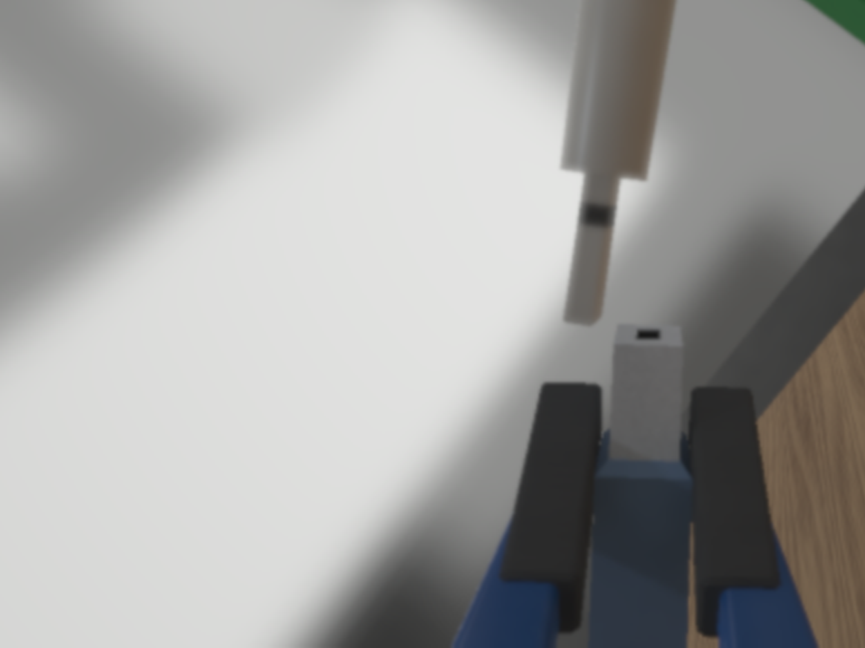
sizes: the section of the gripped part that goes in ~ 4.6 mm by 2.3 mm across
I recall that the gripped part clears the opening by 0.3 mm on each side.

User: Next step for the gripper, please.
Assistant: Swing the gripped part's back end 6° to the left and 3° toward the viewer, pivoting on its leading end. Twist it 6° anticlockwise, as seen from its back end. Shift the gripped part 7 mm to the right and 30 mm away from the viewer. Then guide it straight in.
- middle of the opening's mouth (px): (648, 334)
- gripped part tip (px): (582, 319)
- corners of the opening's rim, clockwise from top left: (637, 329), (660, 329), (660, 340), (636, 339)
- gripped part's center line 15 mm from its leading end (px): (608, 142)
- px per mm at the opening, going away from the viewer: 2.0
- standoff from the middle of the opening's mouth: 8 mm
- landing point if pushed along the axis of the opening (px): (578, 421)
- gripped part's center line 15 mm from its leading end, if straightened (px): (589, 140)
